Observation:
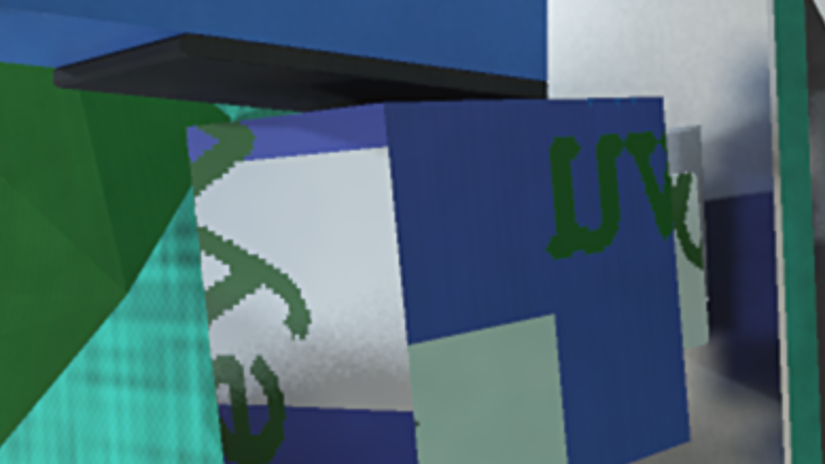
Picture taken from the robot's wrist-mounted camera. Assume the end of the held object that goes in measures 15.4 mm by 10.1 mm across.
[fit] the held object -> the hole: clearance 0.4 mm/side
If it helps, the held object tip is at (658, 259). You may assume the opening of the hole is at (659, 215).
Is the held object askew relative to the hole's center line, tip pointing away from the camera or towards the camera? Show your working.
Tip at (658, 259)
30 mm back along its center line: (436, 299)
If it were straight, that would be at (408, 275)
The difference has a component of 24.4 px towards the camera
At about 8.75 px/mm, that's 24.4 / 8.75 = 2.8 mm
Its tail end leans asin(2.8 / 30) = 5° that way, so its tip points away from the camera
Final answer: away
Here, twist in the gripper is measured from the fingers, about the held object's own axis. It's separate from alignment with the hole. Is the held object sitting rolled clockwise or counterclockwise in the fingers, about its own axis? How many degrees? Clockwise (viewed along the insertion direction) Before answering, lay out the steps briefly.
Across its tip, its midline runs from (652, 179) to (665, 338)
Square in the fingers, that would run from (652, 179) to (664, 338)
So it's rolled about 1° counterclockwise
Final answer: counterclockwise, 1°
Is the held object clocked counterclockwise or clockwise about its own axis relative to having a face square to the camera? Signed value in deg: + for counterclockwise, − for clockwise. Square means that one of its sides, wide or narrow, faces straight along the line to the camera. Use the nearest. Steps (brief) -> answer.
Across its tip, its midline runs from (652, 179) to (665, 338)
Square to the camera, that would run from (644, 180) to (672, 337)
So it's rolled about 7° clockwise
Final answer: -7
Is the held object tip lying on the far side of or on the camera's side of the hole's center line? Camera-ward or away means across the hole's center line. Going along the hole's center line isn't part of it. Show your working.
Tip at (658, 259), hole at (659, 215)
Gap along the axis ≈ 2.9 mm
Pushed straight in, it lands at (678, 258)
Its miss has a component of 17.7 px towards the camera
Scale that way ≈ 8.25 px/mm
Offset = 17.7 / 8.25 = 2.1 mm
Final answer: camera's side
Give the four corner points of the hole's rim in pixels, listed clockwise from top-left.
(612, 134), (700, 125), (708, 301), (619, 301)
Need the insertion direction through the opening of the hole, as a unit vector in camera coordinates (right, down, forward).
[0.65, -0.06, 0.76]
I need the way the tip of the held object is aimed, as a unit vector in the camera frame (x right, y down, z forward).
[0.57, -0.13, 0.81]
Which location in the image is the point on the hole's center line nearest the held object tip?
(638, 216)
